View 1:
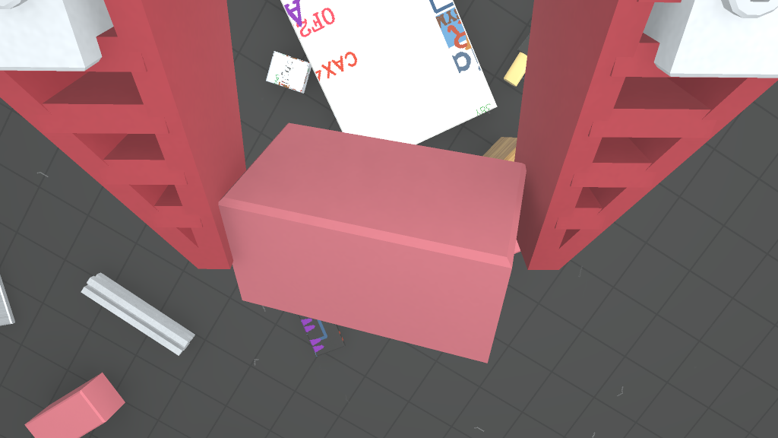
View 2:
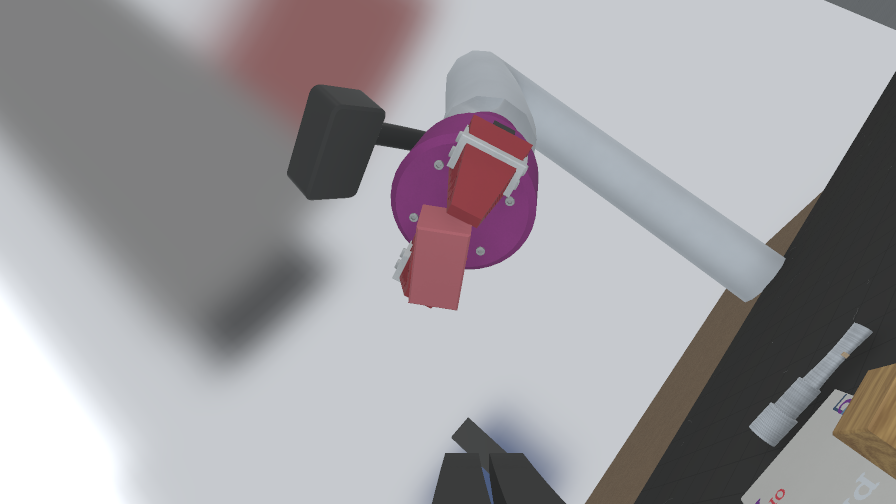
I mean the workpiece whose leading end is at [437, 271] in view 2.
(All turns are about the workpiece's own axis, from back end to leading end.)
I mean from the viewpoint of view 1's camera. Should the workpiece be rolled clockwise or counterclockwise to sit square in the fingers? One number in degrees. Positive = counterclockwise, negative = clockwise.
17
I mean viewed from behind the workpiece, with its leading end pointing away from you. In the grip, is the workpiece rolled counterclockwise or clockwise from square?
clockwise
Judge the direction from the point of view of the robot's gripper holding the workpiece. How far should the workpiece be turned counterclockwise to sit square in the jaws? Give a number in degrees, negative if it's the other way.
17
